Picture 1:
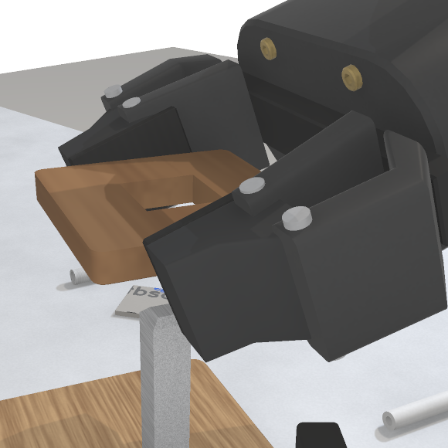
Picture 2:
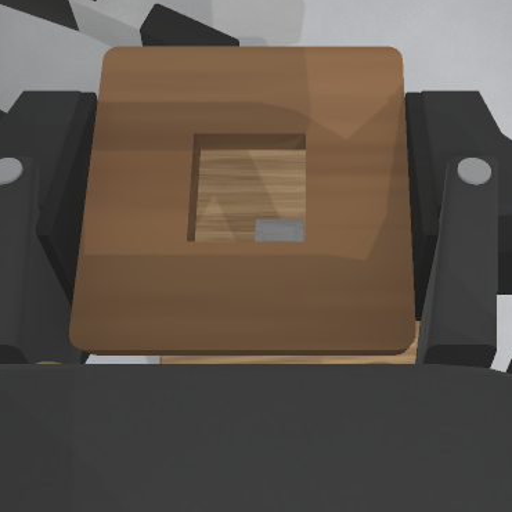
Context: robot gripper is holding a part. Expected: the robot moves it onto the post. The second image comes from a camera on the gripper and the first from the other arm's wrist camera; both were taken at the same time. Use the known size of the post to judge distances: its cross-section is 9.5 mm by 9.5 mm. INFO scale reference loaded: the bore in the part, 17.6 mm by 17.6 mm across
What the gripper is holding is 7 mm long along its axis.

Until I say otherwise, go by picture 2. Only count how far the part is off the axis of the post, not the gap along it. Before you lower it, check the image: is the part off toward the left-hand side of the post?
Yes

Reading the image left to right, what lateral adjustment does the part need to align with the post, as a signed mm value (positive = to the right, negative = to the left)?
+3 mm

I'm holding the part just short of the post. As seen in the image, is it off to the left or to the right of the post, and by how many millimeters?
To the left, 3 mm
